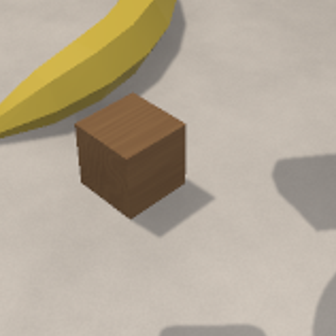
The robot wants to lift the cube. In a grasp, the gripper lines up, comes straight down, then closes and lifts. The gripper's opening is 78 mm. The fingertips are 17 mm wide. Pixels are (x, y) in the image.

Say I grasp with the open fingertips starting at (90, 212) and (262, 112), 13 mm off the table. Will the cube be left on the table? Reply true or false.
false
